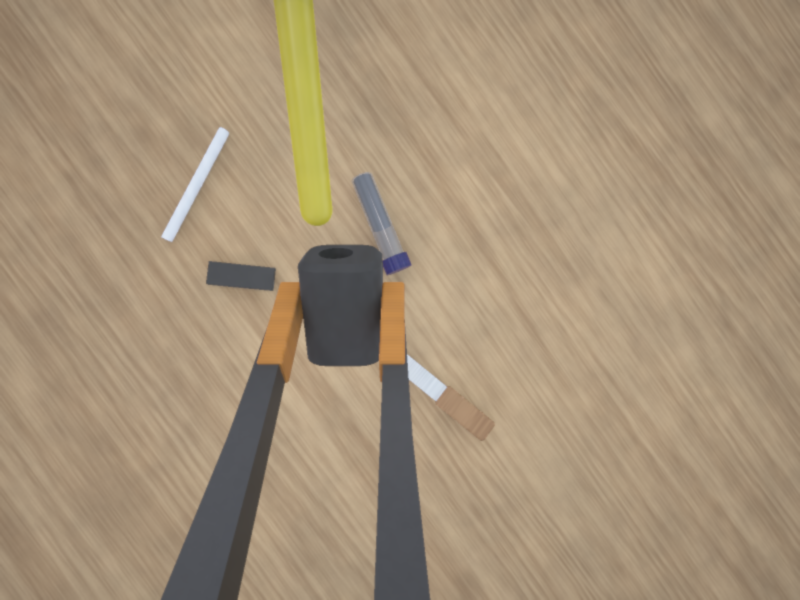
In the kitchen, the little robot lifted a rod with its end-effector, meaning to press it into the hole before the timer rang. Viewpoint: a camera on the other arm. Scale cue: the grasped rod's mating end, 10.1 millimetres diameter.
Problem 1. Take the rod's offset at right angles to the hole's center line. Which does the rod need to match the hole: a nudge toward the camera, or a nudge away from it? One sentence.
It needs a nudge away from the camera.
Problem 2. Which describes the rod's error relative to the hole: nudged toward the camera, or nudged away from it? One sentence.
It's nudged toward the camera.
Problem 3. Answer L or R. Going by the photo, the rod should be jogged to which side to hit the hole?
R
